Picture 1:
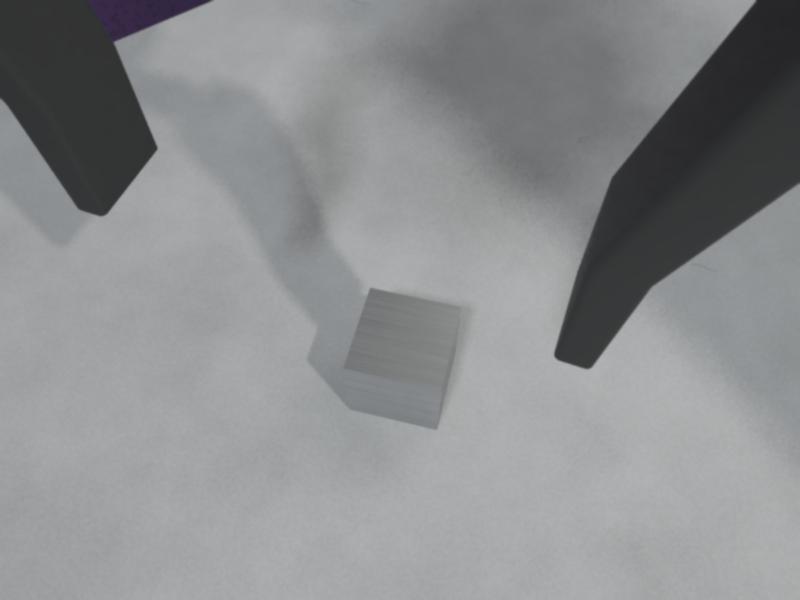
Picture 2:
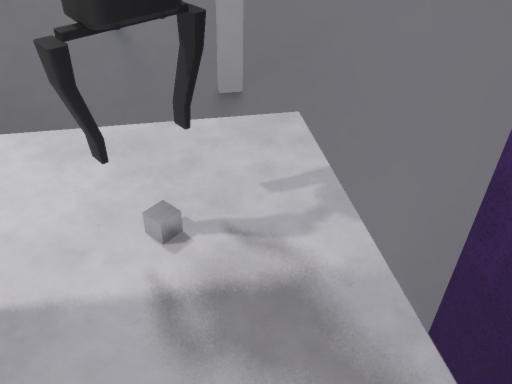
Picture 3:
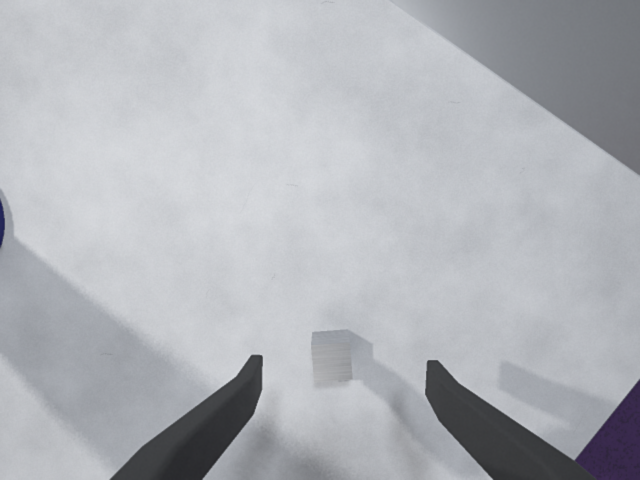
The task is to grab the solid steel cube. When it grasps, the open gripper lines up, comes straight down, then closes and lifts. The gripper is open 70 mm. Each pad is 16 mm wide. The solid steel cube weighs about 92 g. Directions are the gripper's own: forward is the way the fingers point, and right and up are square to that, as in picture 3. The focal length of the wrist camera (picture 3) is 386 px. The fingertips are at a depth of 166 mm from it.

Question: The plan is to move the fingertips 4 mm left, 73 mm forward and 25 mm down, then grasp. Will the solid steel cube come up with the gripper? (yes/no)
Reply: yes
